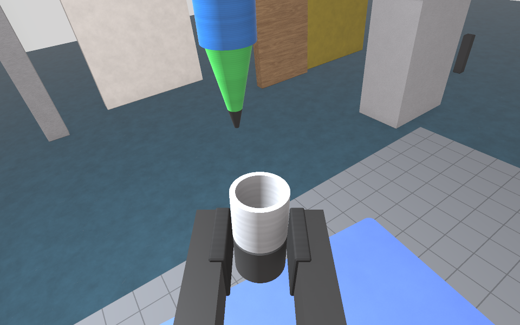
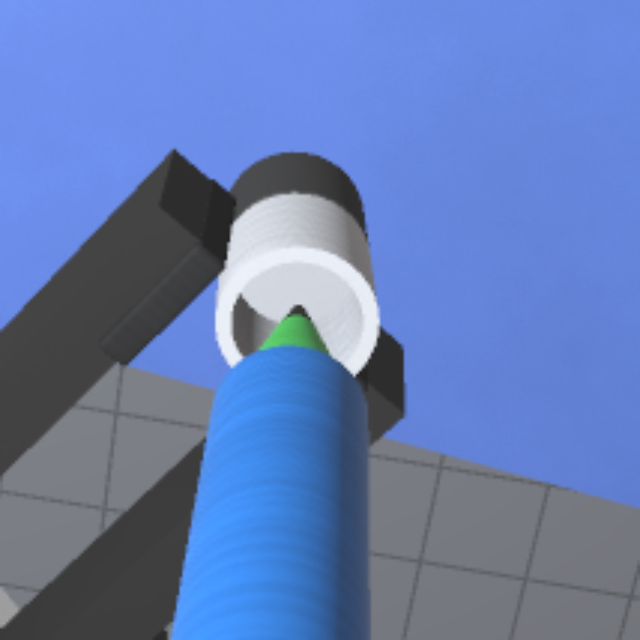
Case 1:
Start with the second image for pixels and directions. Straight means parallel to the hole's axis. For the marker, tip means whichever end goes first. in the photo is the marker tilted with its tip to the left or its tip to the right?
right

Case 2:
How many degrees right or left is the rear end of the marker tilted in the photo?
3° left.

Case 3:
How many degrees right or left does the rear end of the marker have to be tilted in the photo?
3° right.

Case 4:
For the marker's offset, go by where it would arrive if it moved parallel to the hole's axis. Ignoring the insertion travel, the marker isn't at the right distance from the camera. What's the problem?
It's too close to the camera.

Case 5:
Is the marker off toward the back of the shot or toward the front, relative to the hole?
Toward the front

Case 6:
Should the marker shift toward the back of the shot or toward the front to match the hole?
Toward the back
